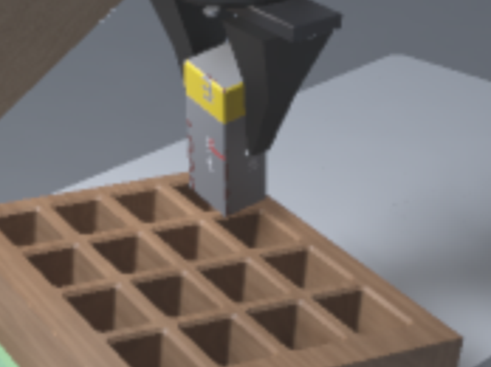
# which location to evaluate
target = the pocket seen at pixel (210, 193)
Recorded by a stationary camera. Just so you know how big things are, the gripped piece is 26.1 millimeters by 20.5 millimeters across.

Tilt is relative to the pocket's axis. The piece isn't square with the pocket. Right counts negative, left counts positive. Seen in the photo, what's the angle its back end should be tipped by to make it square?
-6°
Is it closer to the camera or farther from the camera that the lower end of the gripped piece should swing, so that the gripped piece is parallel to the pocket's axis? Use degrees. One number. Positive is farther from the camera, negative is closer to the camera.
-15
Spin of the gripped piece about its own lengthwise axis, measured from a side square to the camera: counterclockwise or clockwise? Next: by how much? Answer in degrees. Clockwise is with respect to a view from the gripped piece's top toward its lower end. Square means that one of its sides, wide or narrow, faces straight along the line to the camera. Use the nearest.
35 deg counterclockwise
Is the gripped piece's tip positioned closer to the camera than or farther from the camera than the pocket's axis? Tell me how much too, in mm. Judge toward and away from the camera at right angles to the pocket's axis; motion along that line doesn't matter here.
Unclear from this view: probably between 13.0 mm closer and 1.0 mm closer. I'd look again from closer, or from another side.
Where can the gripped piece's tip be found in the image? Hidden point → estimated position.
[227, 192]
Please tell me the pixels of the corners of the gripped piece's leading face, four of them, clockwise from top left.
[191, 186], [228, 169], [264, 199], [226, 217]
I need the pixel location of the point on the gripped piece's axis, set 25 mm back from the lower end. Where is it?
[226, 144]
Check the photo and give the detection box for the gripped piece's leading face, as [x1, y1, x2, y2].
[191, 169, 264, 217]
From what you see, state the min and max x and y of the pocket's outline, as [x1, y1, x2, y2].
[171, 176, 251, 211]
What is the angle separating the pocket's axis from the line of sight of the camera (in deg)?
65
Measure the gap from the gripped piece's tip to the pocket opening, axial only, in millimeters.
4.9
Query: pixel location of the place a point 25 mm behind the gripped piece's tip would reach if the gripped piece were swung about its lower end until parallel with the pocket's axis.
[234, 136]
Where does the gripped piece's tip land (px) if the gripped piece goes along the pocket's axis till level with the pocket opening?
[226, 203]
